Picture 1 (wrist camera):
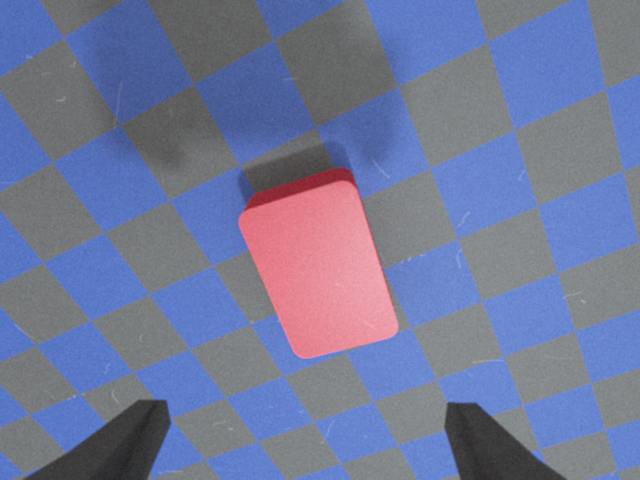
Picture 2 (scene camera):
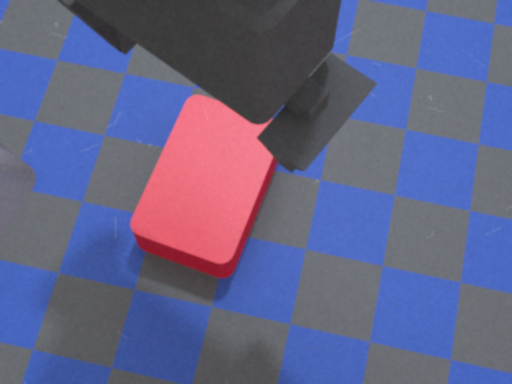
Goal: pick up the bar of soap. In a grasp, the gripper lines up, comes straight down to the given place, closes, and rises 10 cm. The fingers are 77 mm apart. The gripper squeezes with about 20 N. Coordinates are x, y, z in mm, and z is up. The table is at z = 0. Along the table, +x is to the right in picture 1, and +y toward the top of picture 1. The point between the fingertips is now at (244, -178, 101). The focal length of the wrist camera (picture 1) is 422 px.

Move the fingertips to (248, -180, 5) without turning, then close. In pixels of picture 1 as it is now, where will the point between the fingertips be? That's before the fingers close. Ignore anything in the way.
(325, 264)

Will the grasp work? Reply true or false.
true

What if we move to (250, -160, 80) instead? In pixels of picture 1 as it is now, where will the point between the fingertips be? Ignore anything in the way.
(329, 314)

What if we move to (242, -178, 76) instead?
(306, 355)

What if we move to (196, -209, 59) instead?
(193, 387)

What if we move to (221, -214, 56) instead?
(258, 393)

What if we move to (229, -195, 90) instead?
(261, 425)

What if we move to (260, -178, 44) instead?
(353, 304)
